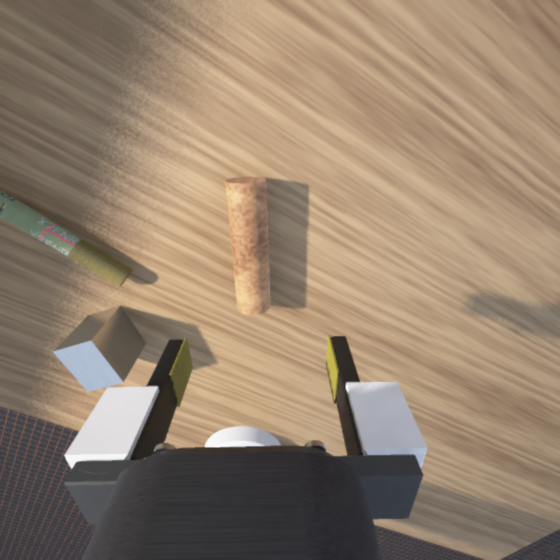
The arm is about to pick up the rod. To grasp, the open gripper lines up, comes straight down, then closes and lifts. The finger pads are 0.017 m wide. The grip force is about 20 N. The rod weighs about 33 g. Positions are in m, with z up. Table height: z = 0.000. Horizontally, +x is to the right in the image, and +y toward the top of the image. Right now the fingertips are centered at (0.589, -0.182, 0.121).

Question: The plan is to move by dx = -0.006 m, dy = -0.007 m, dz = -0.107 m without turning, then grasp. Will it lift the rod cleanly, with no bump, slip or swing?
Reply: Yes

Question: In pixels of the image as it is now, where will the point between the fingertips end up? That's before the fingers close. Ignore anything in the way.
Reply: (259, 262)

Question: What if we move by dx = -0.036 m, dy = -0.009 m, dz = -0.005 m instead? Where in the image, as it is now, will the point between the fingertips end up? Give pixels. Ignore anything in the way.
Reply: (179, 359)

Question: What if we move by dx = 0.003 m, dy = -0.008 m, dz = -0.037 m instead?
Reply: (268, 317)
